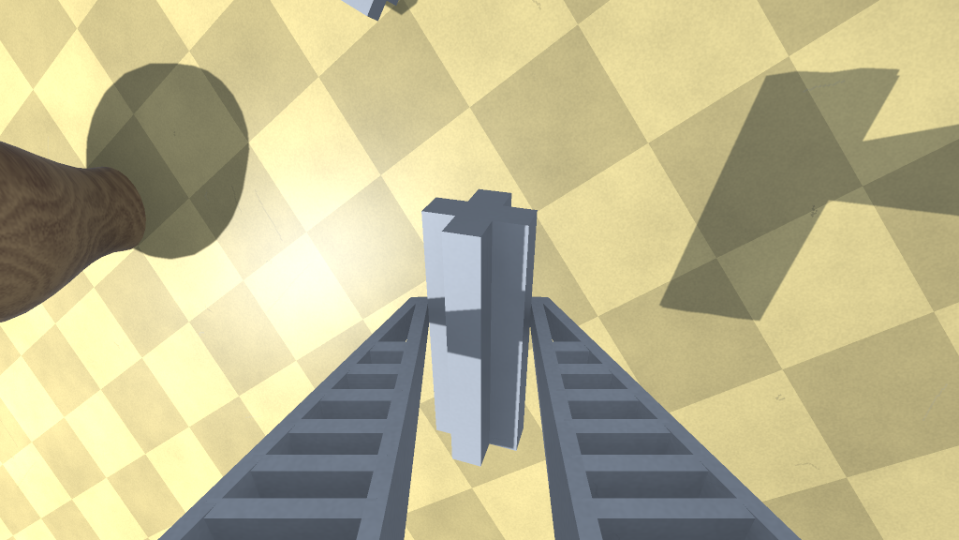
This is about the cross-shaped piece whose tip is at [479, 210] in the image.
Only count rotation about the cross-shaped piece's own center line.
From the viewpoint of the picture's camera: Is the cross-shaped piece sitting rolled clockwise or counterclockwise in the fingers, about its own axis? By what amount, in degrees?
18 degrees clockwise
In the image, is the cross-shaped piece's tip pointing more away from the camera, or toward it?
Toward
